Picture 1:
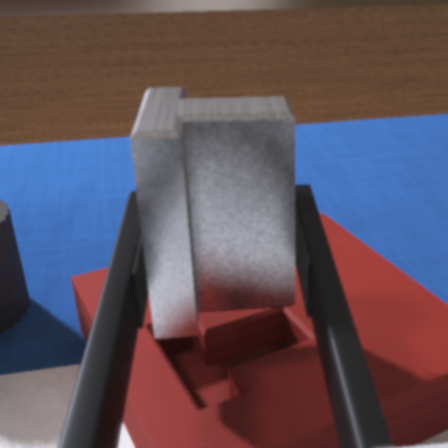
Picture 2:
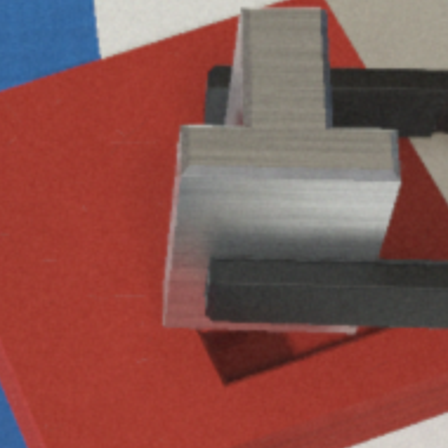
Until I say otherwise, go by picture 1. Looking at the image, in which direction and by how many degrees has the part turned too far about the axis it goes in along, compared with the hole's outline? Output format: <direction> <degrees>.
clockwise 23

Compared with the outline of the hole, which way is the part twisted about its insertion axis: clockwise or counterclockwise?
It's twisted clockwise.

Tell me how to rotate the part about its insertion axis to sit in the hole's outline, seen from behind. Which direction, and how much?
Counterclockwise, 23 degrees

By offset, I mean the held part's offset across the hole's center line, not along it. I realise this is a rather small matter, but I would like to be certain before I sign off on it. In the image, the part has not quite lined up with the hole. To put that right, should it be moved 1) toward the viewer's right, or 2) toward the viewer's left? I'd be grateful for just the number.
1

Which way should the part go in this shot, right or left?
It should go right.

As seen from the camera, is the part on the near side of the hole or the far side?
far

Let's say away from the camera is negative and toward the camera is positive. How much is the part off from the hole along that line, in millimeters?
-4 mm
